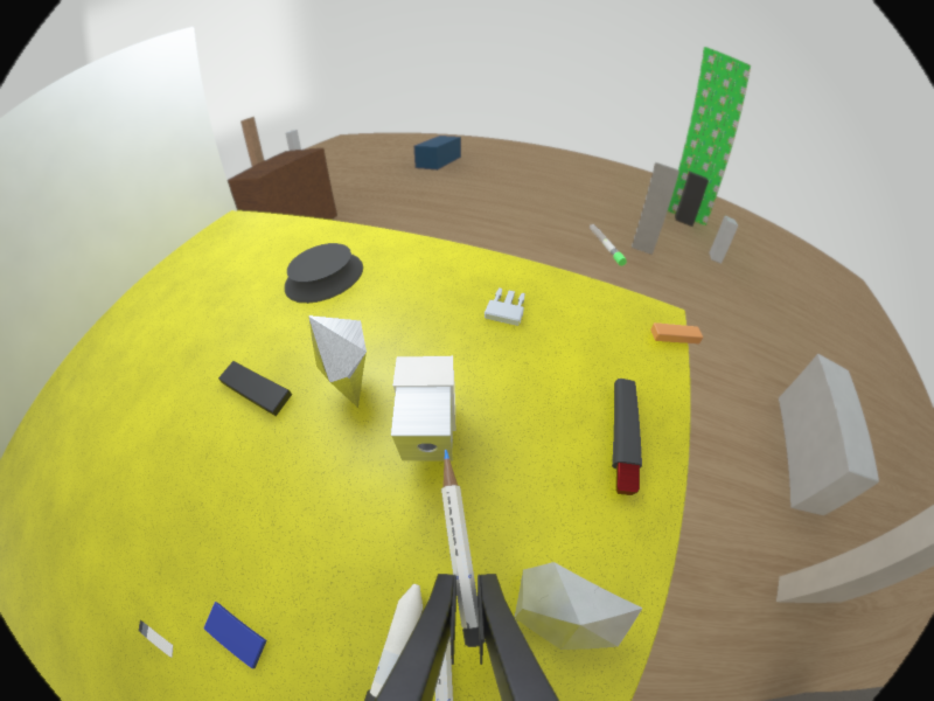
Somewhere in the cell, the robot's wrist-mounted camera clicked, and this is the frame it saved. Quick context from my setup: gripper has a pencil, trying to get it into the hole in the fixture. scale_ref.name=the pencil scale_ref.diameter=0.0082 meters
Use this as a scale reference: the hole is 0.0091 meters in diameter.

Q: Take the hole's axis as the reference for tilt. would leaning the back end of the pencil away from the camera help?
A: no

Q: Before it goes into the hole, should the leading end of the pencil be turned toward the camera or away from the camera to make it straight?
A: away

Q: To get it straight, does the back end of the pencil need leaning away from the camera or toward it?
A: Toward the camera

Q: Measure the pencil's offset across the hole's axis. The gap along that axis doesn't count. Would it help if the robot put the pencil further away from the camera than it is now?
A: Yes

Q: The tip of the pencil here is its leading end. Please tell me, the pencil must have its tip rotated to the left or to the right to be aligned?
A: To the right.

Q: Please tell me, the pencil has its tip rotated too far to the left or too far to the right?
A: Too far to the left.

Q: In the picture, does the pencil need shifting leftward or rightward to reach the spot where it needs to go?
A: It needs shifting leftward.

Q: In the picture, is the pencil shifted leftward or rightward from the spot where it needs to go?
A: It's shifted rightward.

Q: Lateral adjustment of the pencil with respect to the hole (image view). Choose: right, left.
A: Left
